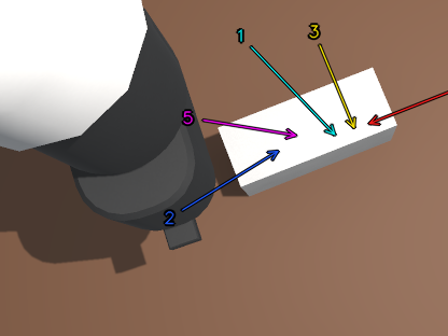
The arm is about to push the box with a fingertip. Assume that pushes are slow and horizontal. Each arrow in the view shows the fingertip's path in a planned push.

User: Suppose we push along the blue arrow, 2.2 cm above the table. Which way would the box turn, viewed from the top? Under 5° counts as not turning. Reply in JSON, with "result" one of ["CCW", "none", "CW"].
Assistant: {"result": "none"}
